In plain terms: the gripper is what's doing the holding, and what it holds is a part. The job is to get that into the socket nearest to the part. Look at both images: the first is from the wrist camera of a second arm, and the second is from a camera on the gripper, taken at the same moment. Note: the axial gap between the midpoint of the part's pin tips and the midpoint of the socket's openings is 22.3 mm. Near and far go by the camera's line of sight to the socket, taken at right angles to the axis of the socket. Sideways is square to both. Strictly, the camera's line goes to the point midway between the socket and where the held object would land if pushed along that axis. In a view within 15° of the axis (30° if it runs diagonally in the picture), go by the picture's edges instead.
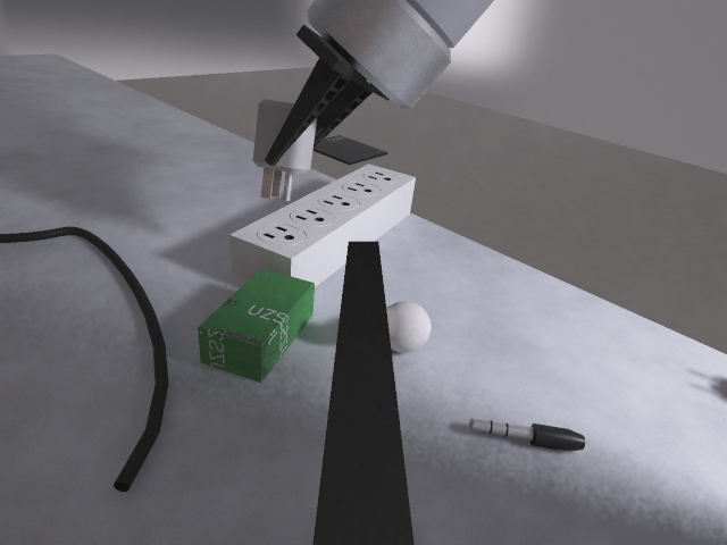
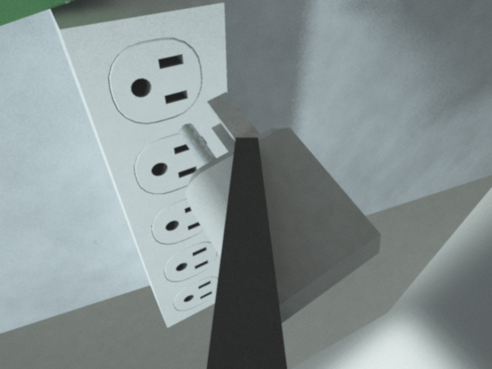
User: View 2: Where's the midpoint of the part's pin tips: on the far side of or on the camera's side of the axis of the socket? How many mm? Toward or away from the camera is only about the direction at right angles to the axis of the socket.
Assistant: 5 mm to the far side

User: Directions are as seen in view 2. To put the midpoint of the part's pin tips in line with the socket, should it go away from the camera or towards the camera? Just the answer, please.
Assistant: towards

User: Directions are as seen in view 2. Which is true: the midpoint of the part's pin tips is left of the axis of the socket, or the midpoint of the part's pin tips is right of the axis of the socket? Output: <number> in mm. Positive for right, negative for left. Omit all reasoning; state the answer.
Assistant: 4

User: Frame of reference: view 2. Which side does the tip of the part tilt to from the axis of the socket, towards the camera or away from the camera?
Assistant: towards

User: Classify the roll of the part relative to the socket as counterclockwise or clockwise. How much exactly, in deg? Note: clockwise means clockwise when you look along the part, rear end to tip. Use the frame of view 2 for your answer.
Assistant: 11° counterclockwise

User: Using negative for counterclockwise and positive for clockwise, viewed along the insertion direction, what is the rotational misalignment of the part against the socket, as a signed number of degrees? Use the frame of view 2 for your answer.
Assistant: -11°
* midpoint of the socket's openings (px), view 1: [281, 234]
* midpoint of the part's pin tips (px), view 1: [277, 199]
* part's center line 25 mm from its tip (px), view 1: [282, 158]
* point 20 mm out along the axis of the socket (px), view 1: [282, 206]
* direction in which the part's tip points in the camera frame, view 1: [-0.16, 0.96, 0.24]
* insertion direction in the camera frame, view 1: [-0.10, 0.85, 0.52]
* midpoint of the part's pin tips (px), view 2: [203, 119]
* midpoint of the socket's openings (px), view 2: [158, 83]
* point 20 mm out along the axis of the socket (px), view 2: [182, 113]
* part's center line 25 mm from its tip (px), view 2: [249, 183]
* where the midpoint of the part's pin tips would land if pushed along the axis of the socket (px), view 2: [175, 86]
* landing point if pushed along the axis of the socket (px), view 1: [277, 230]

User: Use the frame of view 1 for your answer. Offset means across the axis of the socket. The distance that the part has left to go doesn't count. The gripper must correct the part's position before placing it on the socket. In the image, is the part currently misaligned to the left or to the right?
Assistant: To the left
